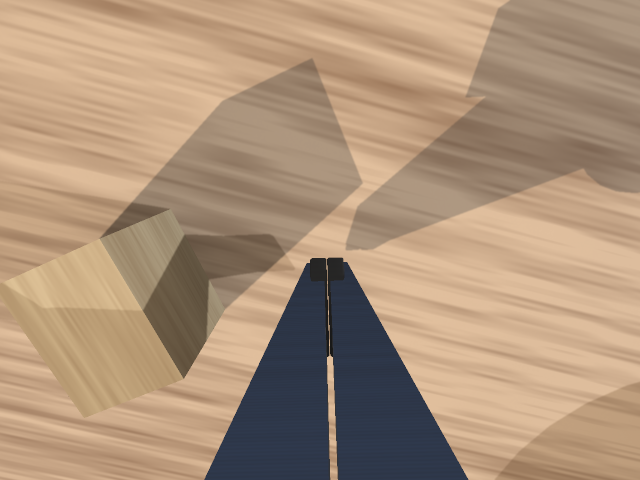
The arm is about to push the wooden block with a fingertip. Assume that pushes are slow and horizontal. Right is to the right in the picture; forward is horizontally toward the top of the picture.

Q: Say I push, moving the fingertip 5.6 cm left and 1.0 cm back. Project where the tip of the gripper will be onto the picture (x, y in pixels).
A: (158, 300)

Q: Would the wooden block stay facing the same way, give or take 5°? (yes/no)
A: no

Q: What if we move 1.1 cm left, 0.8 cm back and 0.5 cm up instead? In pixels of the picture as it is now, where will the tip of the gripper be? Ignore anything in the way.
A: (292, 301)

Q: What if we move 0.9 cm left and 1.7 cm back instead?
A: (300, 319)
